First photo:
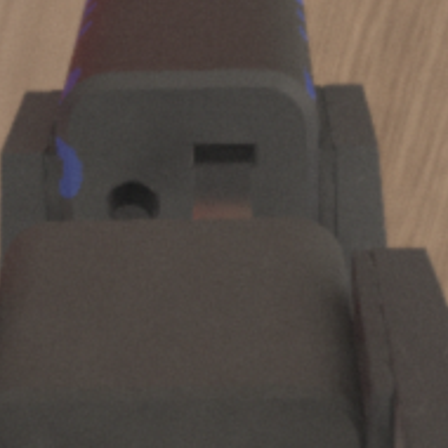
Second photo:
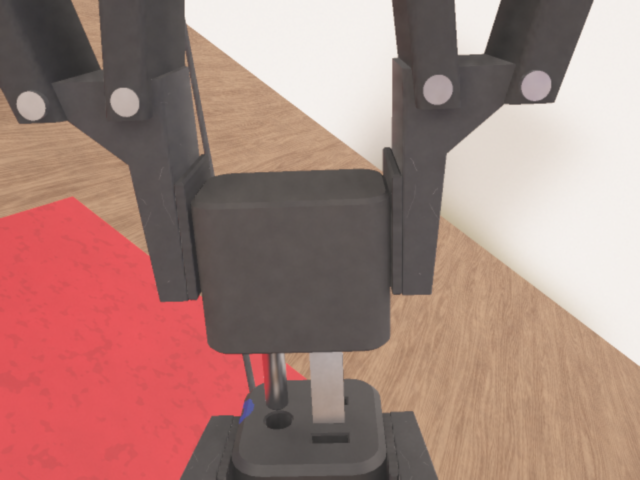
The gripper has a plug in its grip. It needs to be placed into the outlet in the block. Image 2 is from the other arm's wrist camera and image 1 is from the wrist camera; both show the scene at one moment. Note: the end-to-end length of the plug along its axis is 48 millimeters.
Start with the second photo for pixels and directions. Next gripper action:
It's lined up and straight, so guide it straight in.
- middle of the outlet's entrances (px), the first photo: x=182, y=204
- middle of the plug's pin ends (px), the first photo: x=181, y=220
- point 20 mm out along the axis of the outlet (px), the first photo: x=176, y=297
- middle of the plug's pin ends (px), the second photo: x=305, y=404
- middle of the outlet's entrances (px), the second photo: x=305, y=419
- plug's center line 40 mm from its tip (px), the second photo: x=294, y=225
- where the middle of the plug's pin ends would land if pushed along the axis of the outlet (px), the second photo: x=305, y=419
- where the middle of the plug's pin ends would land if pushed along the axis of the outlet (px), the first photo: x=182, y=204
